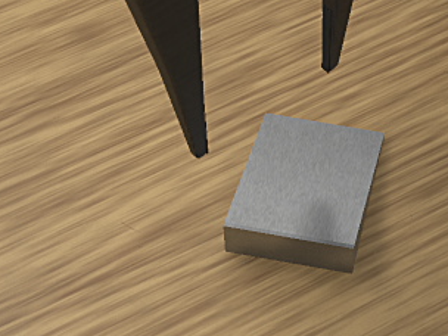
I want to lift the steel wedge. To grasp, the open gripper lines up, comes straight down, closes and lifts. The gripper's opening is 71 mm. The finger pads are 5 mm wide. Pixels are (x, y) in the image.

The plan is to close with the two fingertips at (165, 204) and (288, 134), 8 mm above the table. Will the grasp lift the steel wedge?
No.
